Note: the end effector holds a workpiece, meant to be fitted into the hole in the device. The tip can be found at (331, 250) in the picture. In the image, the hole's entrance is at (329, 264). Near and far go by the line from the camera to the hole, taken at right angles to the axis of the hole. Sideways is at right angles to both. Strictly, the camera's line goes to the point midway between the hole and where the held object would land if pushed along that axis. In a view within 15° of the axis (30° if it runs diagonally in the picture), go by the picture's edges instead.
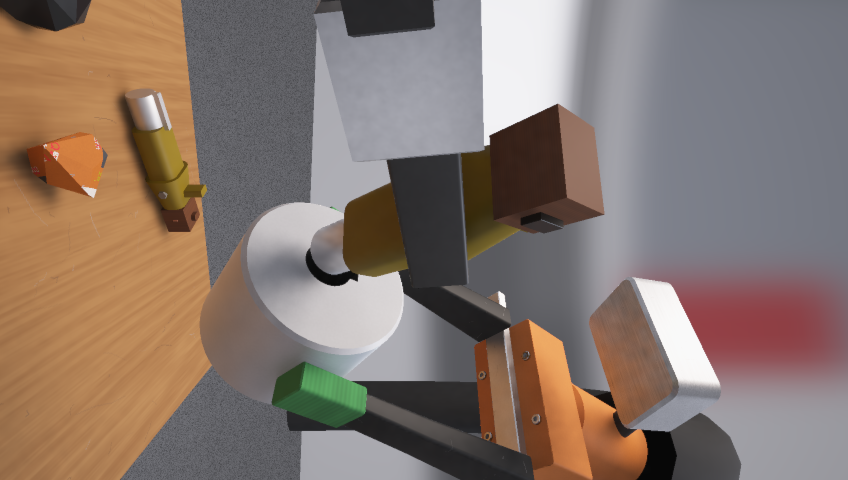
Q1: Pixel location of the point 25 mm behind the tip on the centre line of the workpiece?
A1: (374, 235)
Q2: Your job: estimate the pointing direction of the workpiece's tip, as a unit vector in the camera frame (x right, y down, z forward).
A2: [-0.68, 0.22, 0.70]
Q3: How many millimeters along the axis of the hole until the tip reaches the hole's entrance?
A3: 6.9 mm
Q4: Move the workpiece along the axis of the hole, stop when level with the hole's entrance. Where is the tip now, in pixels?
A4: (322, 261)
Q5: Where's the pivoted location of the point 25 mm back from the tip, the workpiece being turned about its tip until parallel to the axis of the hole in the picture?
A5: (365, 208)
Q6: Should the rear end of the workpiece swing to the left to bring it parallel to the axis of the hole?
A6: Yes
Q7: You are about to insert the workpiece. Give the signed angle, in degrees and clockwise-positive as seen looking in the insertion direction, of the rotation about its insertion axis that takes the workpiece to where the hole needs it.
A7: +17°
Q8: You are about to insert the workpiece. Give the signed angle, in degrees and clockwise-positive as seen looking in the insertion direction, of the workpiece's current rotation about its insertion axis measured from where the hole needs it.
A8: -17°
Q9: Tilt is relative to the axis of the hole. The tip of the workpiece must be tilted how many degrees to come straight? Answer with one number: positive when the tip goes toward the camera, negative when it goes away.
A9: +14°
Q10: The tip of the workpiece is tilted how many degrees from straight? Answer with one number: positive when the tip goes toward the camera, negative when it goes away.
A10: -14°
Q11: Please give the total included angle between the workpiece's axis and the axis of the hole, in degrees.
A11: 22
